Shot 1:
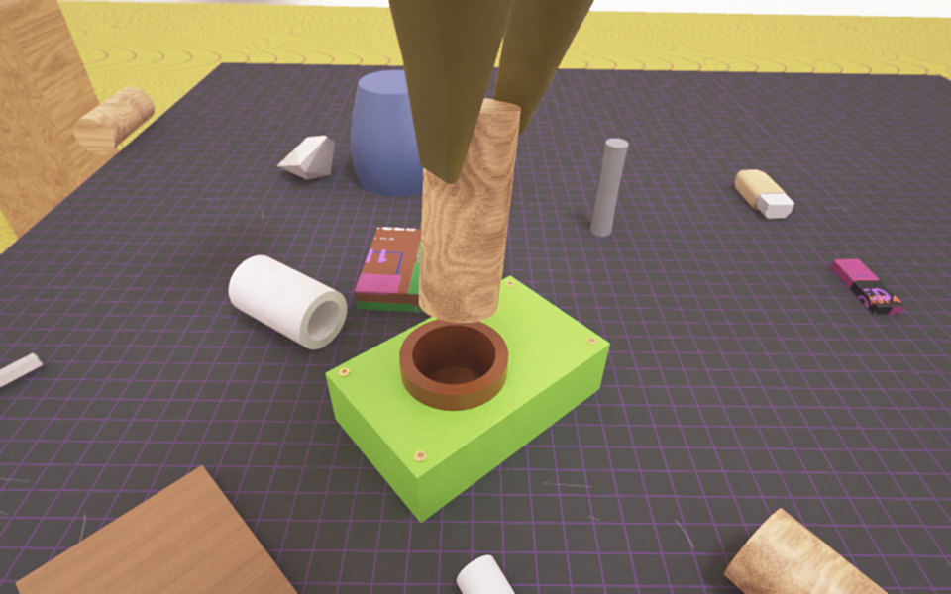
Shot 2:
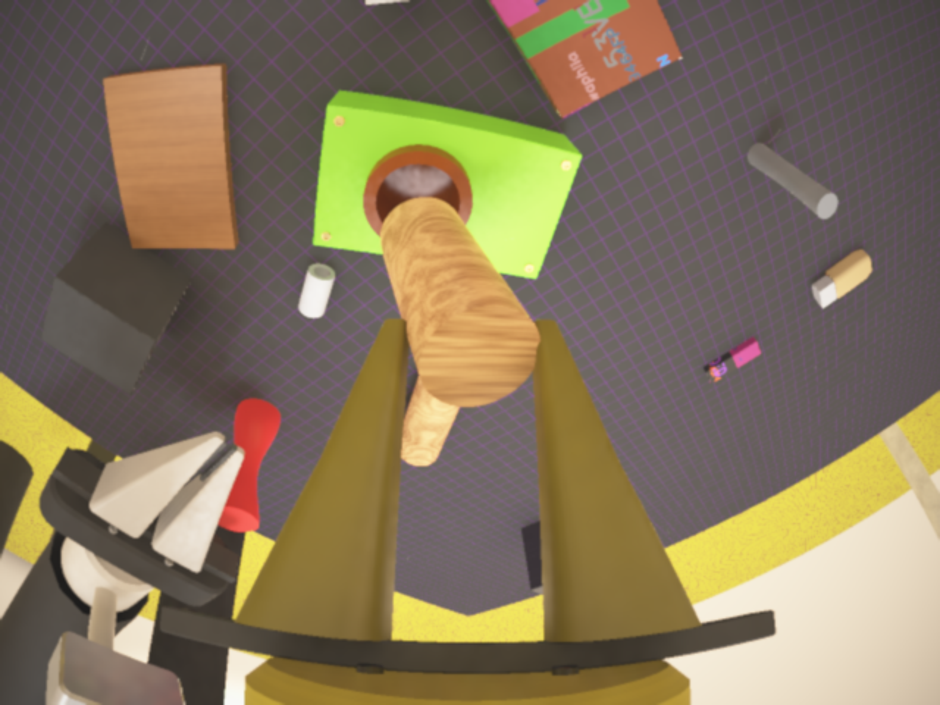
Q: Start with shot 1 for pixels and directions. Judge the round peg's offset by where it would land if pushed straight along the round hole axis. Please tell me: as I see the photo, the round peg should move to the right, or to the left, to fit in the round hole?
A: To the left
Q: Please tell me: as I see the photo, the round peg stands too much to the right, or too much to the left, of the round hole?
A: Too much to the right
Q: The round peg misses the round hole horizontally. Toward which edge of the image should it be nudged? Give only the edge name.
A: left
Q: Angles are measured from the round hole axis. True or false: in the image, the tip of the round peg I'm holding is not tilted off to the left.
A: False
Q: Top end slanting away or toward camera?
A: away
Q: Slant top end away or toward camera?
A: toward
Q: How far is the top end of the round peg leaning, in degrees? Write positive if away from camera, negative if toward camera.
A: +11.2°
